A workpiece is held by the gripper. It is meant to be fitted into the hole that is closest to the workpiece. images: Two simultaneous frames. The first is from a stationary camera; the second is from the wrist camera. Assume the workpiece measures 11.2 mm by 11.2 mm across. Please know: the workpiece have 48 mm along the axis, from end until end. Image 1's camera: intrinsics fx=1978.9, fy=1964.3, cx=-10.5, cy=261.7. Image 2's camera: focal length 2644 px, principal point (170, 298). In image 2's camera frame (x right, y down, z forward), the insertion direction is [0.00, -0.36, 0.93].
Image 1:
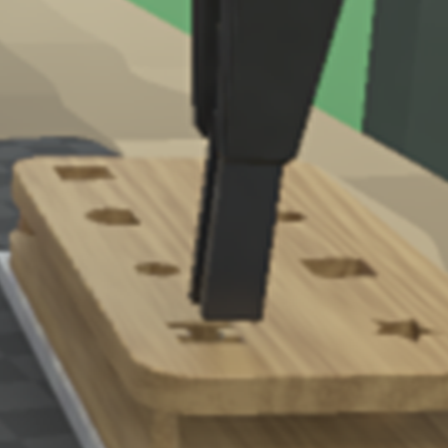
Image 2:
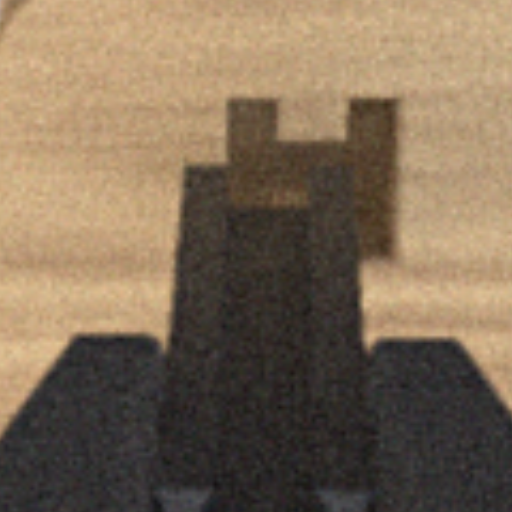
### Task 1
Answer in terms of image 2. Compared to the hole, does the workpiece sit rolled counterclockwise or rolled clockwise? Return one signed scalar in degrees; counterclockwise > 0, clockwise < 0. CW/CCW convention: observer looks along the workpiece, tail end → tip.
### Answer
0.0

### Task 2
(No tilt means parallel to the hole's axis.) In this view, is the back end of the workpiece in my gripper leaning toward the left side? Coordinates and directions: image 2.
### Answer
Yes

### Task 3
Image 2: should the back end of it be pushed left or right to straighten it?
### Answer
right

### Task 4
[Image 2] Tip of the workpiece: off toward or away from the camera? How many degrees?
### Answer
Toward, 2.0°

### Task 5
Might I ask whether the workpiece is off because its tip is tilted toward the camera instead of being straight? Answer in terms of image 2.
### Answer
Yes

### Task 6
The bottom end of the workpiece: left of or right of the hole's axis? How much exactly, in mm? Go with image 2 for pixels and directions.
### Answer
3.4 mm left

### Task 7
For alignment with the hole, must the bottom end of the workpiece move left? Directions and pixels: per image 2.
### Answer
No

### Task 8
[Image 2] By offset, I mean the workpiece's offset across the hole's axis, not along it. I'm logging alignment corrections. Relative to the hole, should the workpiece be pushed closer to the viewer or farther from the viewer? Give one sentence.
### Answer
It should be pushed closer to the viewer.

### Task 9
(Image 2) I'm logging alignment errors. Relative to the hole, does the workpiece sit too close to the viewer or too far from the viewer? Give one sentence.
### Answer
It sits too far from the viewer.
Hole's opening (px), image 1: (205, 332)
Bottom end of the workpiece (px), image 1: (224, 312)
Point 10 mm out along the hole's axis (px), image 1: (209, 280)
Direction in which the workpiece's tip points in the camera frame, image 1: [-0.09, 0.94, 0.33]
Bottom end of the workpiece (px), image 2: (267, 239)
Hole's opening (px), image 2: (311, 181)
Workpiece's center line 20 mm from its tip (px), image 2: (266, 364)
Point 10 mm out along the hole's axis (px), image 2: (319, 230)
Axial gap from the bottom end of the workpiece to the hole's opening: 4.9 mm
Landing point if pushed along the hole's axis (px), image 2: (264, 214)
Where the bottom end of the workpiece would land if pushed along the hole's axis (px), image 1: (222, 337)

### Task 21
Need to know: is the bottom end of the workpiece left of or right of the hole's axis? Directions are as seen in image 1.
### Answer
Right

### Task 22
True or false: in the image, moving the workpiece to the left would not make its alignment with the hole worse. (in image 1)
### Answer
True
